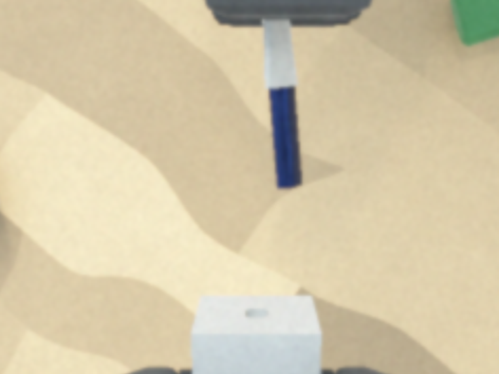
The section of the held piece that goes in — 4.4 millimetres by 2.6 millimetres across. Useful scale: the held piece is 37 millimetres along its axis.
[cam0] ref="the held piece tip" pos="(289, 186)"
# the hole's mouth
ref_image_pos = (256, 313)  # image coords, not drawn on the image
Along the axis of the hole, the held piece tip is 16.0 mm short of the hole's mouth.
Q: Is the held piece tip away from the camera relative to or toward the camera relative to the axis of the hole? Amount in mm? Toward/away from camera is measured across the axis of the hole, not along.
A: 3 mm away
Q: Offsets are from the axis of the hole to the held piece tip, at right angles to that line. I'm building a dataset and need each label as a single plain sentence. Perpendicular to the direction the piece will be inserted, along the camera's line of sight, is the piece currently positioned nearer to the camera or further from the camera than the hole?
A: It is positioned further from the camera.
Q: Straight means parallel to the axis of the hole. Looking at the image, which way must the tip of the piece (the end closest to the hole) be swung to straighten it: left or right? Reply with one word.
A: left
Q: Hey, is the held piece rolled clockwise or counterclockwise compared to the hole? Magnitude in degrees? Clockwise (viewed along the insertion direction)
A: Hard to tell from this view: probably between 45 degrees clockwise and 16 degrees clockwise. A closer look or another angle would help.
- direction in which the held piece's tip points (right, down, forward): [0.09, 0.95, 0.30]
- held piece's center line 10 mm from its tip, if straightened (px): (290, 104)
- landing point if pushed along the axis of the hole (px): (288, 308)
